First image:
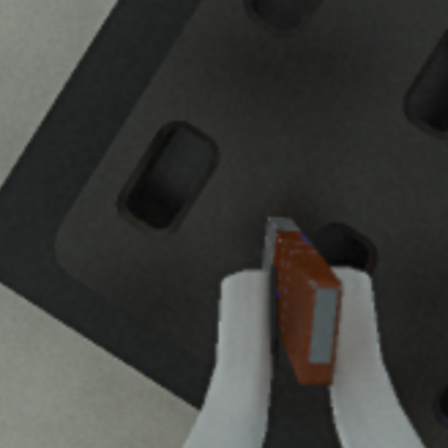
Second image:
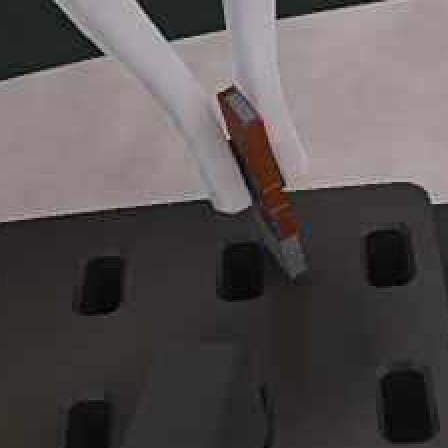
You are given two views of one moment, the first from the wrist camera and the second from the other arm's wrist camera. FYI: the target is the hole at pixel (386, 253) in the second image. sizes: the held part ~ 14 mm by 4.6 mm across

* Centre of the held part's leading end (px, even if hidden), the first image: x=275, y=253
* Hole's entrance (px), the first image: x=168, y=180
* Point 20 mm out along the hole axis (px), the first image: x=152, y=195
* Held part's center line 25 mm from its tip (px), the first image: x=293, y=285
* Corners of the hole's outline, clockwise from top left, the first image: x=173, y=122, x=217, y=151, x=163, y=237, x=118, y=208
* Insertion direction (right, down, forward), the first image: [0.02, -0.02, 1.00]
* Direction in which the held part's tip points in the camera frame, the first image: [-0.12, -0.02, 0.99]
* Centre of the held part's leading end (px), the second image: x=286, y=258
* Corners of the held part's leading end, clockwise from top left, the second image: x=267, y=245, x=280, y=238, x=306, y=271, x=292, y=278
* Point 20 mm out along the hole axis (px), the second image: x=384, y=193
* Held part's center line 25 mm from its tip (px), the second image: x=264, y=190
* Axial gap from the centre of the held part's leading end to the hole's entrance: 1 mm
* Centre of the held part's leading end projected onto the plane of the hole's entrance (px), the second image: x=286, y=260
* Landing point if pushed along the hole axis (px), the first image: x=275, y=252
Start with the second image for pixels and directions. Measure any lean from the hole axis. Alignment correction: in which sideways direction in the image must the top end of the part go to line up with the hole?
Right
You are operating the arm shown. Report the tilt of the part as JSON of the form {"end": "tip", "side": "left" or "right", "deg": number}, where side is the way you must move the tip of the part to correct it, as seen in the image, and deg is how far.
{"end": "tip", "side": "left", "deg": 6}
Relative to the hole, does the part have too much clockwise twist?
No.
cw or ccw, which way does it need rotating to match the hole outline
cw
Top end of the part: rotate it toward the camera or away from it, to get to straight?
Away
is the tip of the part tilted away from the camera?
yes
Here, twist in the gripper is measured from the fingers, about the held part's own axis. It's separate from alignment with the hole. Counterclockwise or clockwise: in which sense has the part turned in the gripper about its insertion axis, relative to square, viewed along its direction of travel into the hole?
Clockwise
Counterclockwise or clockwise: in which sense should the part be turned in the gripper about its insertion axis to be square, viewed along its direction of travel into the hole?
Counterclockwise
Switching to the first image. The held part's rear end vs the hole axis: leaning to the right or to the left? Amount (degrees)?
8 degrees right
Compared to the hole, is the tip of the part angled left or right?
Left.
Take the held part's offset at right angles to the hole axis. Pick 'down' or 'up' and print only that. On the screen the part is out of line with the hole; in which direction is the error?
down
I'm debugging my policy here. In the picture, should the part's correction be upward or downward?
Upward
